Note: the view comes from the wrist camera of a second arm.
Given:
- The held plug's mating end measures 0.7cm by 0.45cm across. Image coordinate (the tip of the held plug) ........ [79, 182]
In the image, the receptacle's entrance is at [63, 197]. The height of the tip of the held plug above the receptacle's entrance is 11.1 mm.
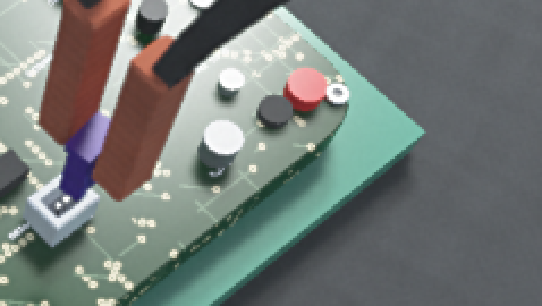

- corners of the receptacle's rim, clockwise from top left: [38, 199], [69, 176], [89, 195], [57, 219]
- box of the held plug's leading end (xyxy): [56, 161, 102, 203]
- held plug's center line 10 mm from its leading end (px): [89, 151]
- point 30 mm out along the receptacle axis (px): [91, 102]
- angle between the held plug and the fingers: 0.0°
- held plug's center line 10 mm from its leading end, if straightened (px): [89, 151]
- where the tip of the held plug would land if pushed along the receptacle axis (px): [69, 214]
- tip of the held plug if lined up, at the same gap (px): [73, 165]

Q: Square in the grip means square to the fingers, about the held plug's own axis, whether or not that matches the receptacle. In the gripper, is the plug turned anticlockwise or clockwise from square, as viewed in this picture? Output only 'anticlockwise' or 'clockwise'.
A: anticlockwise

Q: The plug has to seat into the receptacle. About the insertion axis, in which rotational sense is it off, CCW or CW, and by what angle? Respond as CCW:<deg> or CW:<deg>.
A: CCW:9.0

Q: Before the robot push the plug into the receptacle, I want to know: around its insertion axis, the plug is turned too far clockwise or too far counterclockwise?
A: Too far counterclockwise

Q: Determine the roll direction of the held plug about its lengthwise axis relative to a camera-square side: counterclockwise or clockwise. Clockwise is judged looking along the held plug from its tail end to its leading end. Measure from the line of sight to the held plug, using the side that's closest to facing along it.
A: clockwise

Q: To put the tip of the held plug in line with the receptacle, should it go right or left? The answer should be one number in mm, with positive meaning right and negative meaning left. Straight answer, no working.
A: -1.9

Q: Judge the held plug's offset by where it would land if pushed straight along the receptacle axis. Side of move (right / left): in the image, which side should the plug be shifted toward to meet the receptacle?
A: Left

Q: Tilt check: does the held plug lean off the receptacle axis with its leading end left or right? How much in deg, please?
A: 0.0°

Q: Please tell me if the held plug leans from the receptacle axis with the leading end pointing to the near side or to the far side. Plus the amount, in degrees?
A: 0.0°

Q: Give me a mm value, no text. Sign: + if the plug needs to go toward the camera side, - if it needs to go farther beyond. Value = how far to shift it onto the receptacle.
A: -2.9

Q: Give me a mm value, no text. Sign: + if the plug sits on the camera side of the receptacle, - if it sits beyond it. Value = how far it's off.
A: 2.9
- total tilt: 0.0°
